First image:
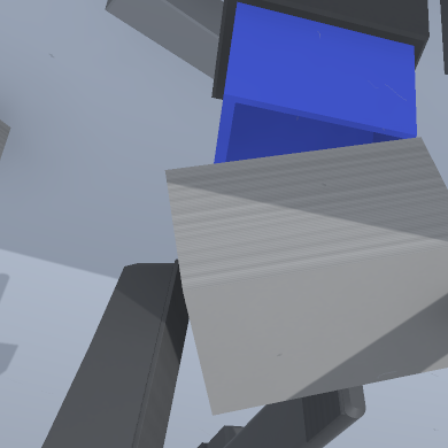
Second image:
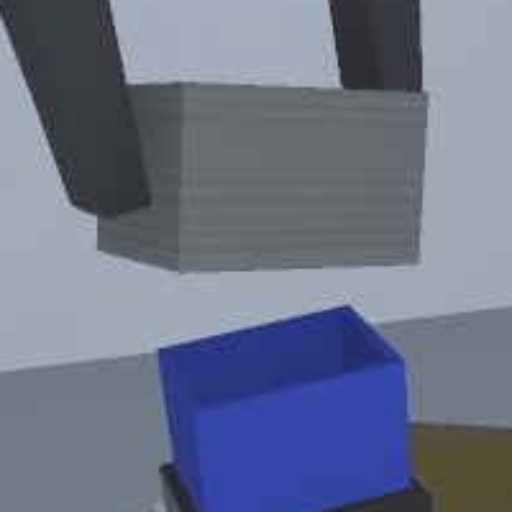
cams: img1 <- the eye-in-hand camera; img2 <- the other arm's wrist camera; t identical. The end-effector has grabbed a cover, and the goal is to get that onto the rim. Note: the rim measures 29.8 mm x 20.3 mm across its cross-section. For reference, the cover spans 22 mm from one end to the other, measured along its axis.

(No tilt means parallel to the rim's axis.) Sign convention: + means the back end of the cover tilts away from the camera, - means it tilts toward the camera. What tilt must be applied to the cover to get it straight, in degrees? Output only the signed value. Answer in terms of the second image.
-17
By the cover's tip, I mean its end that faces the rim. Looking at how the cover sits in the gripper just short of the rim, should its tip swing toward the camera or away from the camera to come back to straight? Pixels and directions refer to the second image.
Its tip should swing 17° away from the camera.
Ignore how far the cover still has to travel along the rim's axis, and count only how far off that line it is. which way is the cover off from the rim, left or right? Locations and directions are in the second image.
left
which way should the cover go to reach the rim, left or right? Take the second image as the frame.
right
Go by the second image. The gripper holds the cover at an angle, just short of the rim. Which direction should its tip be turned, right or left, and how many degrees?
Right, 8 degrees
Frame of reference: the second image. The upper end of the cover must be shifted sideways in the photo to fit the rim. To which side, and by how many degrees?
Left, 8°
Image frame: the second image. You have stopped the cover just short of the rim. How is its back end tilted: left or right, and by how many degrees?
Right, 8°
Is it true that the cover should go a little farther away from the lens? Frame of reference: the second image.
No
